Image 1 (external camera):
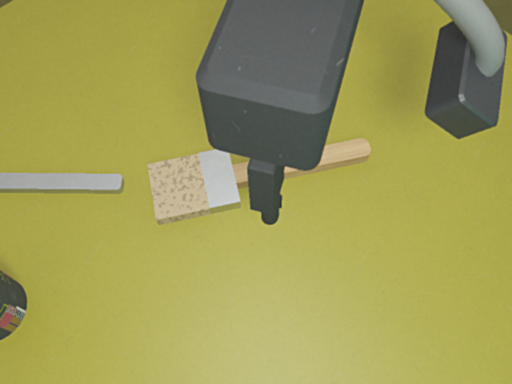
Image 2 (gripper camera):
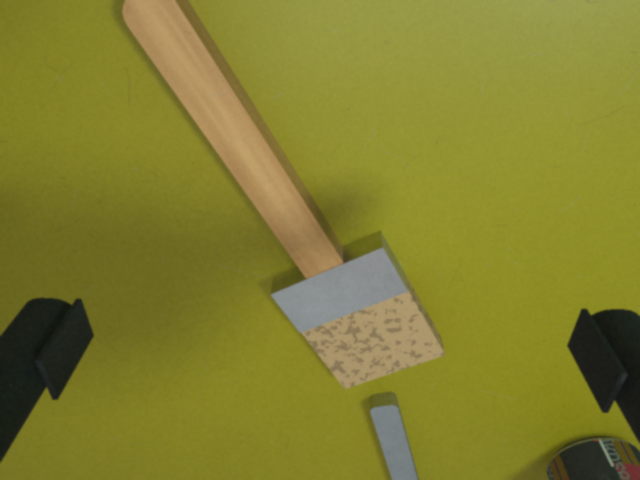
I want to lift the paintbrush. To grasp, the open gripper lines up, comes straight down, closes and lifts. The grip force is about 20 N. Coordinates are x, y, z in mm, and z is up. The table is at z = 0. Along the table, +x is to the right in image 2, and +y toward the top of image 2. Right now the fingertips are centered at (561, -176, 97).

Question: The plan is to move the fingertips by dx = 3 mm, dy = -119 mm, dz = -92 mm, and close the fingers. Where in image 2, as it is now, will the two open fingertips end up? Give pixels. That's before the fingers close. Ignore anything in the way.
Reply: (227, 367) and (441, 371)

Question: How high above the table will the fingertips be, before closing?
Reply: 5 mm

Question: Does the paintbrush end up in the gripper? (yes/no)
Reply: no

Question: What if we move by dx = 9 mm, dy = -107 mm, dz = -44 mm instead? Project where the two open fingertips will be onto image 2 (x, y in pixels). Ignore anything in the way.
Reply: (218, 435) and (480, 442)

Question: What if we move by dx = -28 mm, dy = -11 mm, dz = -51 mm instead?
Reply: (78, 234) and (413, 240)

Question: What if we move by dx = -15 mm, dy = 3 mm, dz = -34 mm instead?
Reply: (81, 226) and (472, 232)

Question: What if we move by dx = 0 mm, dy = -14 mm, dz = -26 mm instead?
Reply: (138, 292) and (523, 299)

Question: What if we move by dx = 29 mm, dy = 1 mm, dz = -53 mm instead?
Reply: (247, 200) and (599, 205)

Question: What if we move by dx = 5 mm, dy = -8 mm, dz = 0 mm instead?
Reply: (116, 341) and (585, 351)

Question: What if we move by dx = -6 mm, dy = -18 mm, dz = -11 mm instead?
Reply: (100, 337) and (512, 346)
